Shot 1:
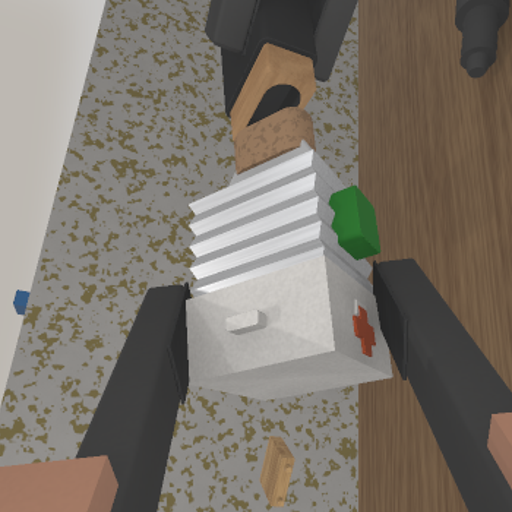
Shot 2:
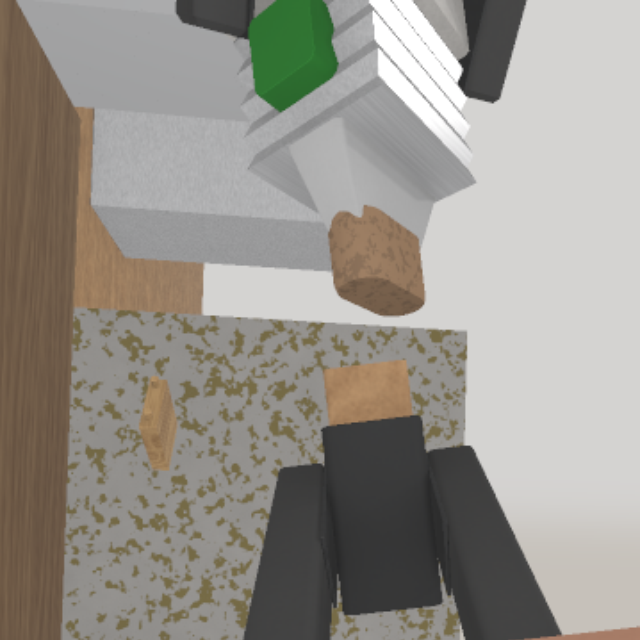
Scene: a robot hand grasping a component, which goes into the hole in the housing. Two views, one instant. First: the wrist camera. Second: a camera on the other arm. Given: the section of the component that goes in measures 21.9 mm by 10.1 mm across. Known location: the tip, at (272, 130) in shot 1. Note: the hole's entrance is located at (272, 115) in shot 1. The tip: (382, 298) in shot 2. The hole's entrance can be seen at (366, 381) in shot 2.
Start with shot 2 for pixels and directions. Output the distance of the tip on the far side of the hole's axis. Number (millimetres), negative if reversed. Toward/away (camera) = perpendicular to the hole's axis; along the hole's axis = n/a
-7
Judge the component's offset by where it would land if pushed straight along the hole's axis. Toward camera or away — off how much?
7 mm toward the camera.
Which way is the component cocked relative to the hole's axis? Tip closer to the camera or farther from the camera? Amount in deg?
Closer, 2.7 deg
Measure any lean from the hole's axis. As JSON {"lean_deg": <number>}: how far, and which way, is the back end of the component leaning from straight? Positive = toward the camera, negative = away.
{"lean_deg": -2.7}
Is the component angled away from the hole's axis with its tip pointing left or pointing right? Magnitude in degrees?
0.0 deg
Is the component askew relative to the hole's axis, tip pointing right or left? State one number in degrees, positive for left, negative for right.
0.0
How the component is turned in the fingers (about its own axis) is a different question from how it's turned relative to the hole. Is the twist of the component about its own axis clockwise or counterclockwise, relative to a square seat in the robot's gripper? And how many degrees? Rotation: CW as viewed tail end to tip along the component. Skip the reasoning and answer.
Counterclockwise, 28.3 deg
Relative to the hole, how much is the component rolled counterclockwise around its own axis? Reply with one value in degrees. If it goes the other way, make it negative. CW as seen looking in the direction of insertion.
-32.8
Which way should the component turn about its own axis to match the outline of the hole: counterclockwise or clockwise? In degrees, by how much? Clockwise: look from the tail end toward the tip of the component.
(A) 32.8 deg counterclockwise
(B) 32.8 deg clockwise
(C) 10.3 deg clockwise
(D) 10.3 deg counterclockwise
A
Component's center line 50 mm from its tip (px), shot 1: (287, 312)
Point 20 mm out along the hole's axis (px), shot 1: (279, 174)
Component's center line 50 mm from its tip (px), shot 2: (350, 28)
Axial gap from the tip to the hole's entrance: 13 mm
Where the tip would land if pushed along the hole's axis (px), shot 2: (390, 369)
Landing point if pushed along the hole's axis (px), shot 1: (267, 91)
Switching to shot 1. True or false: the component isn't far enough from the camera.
True
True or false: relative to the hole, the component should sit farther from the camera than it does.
True
